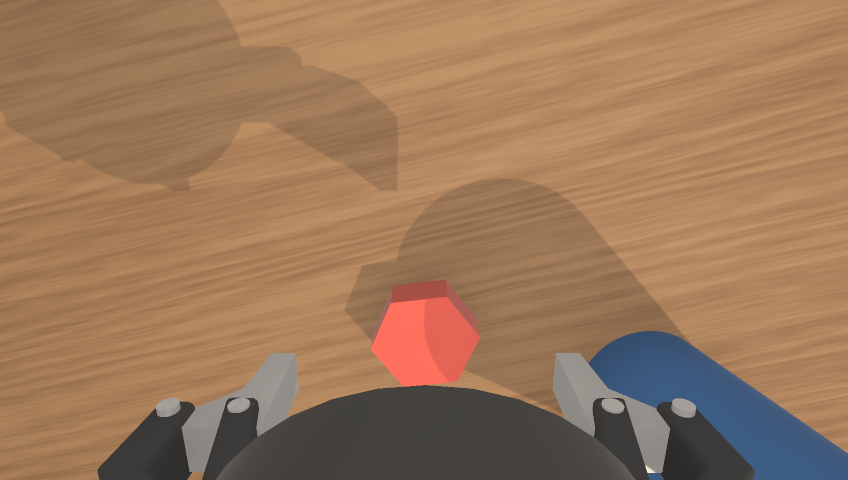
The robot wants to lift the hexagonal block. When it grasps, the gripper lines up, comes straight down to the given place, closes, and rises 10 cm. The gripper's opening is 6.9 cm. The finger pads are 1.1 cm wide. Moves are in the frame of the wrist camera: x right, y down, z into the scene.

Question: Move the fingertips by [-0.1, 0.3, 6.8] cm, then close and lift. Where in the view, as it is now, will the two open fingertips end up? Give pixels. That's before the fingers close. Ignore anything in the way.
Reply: [339, 335] and [508, 335]

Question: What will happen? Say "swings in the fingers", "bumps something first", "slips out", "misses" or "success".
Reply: success

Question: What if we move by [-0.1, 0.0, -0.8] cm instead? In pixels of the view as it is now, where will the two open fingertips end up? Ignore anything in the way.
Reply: [284, 379] and [556, 379]
